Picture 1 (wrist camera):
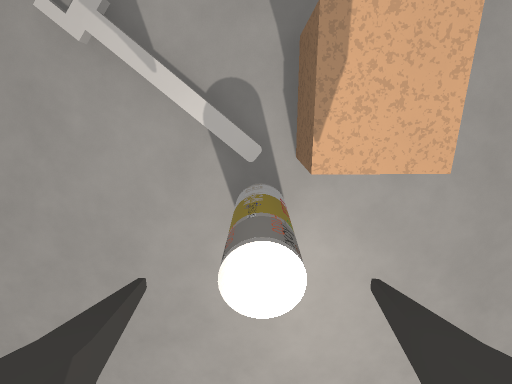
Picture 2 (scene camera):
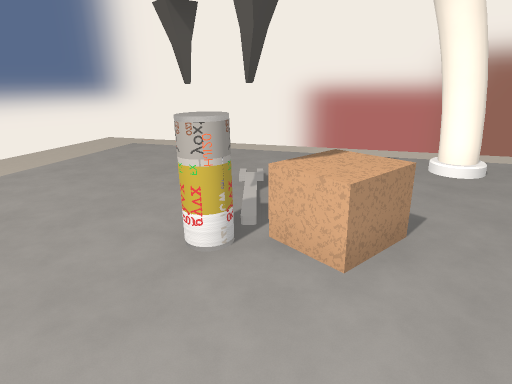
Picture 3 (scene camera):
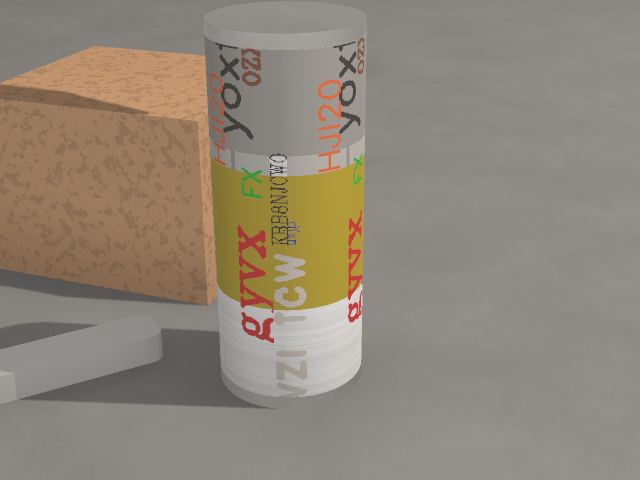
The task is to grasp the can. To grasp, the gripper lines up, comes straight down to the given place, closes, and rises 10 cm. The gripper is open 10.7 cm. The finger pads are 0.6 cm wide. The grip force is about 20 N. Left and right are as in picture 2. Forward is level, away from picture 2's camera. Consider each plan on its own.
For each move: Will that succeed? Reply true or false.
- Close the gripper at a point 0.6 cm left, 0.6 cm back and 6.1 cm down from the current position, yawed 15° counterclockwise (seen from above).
true
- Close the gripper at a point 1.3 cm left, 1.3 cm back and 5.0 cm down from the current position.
true
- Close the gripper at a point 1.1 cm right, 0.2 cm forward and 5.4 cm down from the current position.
false
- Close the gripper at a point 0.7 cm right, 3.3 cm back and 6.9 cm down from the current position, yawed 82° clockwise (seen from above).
false
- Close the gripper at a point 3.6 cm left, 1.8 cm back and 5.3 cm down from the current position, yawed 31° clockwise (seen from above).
false
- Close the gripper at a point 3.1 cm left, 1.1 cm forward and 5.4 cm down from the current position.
false
